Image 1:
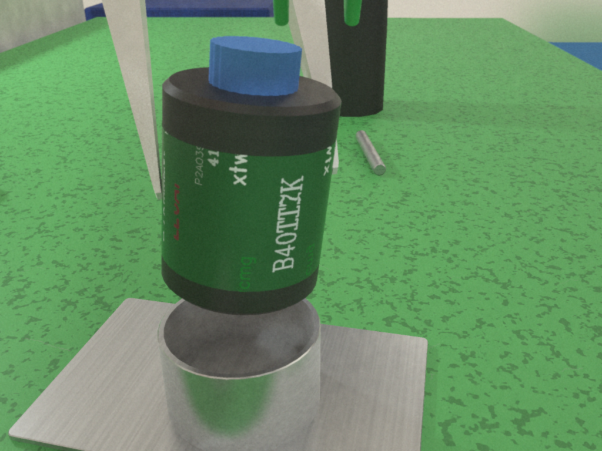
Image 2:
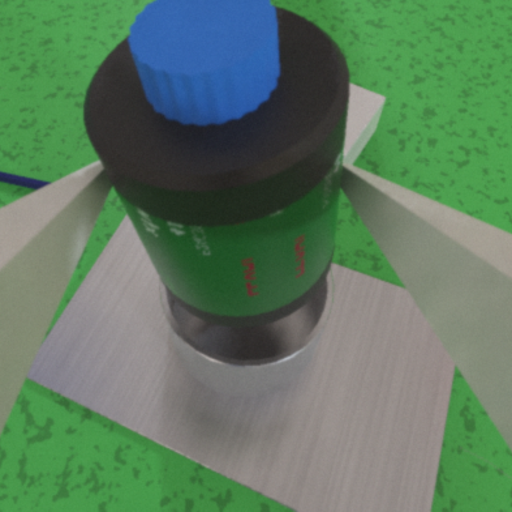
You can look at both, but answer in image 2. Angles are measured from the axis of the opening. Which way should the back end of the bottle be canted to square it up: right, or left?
It should be canted right.
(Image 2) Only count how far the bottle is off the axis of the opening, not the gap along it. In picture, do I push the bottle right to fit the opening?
Yes
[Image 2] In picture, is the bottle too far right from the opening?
No
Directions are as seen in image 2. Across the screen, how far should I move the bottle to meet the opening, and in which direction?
1.2 mm to the right
